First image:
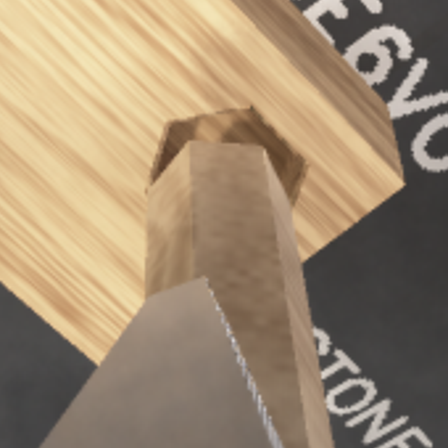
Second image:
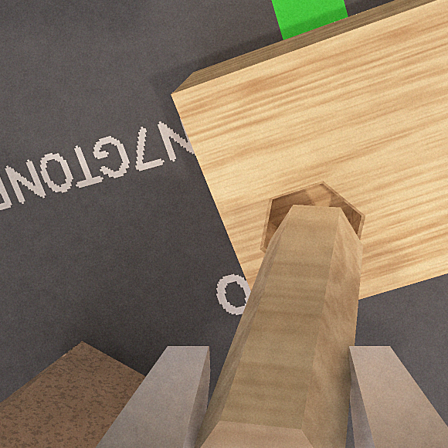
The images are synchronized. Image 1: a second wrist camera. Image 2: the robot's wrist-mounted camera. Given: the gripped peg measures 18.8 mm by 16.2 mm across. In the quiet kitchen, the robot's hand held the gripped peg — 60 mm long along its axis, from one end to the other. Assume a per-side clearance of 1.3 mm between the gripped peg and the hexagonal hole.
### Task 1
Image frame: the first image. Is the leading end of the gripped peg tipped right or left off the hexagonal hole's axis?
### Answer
left
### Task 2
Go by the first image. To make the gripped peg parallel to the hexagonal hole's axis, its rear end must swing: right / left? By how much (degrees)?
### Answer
left, 6 degrees
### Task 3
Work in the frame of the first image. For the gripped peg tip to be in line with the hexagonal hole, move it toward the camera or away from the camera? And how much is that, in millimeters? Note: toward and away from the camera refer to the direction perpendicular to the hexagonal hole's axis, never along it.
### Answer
away, 0.6 mm
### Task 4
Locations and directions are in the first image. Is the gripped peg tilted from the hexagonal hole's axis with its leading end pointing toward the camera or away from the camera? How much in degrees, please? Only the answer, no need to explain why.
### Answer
toward, 4 degrees
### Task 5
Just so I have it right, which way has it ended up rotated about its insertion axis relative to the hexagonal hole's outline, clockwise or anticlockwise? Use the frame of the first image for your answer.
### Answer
Clockwise
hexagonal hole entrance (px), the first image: (225, 180)
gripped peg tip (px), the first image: (218, 196)
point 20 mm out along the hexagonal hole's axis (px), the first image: (216, 259)
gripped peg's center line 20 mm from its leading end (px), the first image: (226, 293)
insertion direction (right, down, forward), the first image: [0.04, -0.40, 0.91]
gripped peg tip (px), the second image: (316, 243)
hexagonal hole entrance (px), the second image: (312, 232)
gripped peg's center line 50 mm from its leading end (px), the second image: (275, 420)
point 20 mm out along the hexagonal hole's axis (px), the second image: (312, 276)
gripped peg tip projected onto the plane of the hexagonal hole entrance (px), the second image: (316, 231)
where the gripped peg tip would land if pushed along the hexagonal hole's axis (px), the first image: (221, 175)
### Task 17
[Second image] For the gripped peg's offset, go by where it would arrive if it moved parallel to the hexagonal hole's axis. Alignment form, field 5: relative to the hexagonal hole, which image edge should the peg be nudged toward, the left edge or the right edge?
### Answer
Left edge
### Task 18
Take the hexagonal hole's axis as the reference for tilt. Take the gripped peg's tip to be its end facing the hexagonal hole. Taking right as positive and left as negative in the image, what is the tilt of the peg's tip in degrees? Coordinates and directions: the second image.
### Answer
7°
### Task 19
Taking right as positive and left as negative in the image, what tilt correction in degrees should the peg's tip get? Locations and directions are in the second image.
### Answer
-7°
